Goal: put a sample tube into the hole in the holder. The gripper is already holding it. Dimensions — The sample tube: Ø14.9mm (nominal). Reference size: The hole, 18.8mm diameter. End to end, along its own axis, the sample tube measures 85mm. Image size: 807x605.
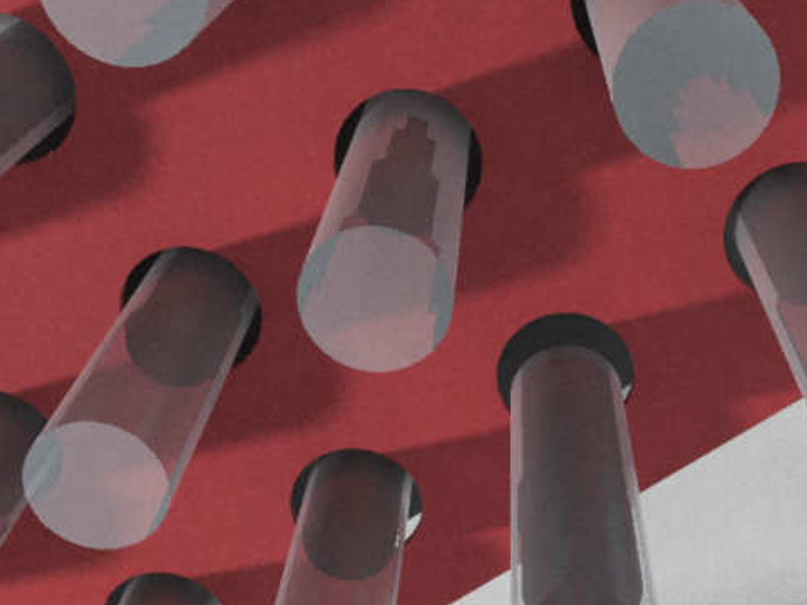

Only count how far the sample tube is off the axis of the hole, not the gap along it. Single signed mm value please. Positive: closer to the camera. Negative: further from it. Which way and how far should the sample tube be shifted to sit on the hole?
1.4
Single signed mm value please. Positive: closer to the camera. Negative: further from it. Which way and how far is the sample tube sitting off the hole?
-1.4
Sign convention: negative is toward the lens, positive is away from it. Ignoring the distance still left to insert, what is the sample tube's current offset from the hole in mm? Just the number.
1.4
